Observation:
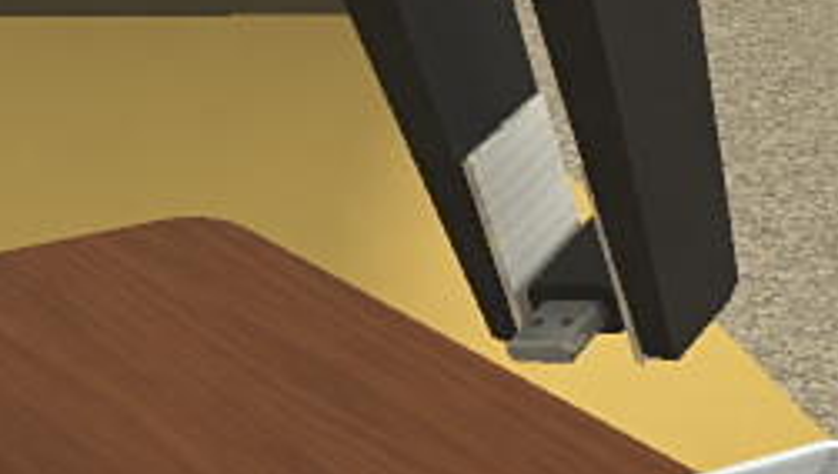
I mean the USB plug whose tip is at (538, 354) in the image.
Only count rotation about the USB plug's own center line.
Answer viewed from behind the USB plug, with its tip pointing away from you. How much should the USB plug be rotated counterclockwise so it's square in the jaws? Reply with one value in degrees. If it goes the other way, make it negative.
6

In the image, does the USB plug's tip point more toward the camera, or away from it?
toward
